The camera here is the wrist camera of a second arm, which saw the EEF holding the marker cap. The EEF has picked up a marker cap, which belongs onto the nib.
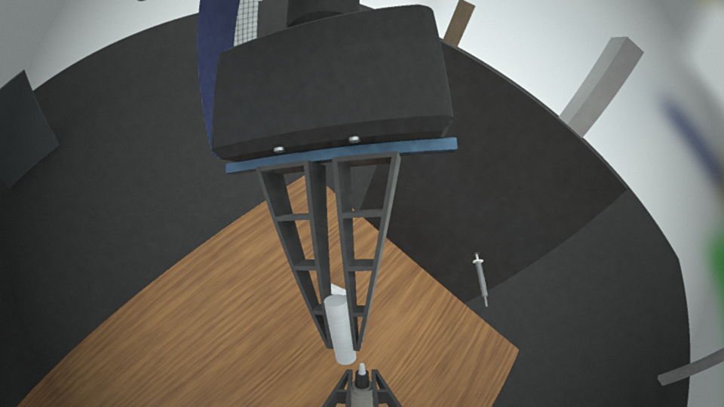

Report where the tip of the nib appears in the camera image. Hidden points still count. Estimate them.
[362, 364]

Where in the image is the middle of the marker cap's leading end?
[346, 358]

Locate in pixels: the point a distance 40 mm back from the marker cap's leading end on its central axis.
[335, 300]

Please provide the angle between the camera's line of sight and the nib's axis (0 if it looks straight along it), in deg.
53°

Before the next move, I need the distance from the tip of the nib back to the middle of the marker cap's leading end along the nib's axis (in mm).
1 mm

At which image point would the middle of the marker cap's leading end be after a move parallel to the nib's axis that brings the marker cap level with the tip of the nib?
[346, 359]

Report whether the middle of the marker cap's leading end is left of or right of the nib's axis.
left

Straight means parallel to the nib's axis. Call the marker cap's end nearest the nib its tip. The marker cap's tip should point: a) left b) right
a

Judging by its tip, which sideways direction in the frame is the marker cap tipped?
Right

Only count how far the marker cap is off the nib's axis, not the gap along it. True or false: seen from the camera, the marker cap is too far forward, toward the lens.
False

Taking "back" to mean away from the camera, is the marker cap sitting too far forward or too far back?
too far back

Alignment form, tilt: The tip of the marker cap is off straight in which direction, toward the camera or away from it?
The tip is off straight by 10° away from the camera.

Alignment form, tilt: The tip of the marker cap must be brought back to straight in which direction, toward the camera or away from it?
The tip must be brought back 10° toward the camera.
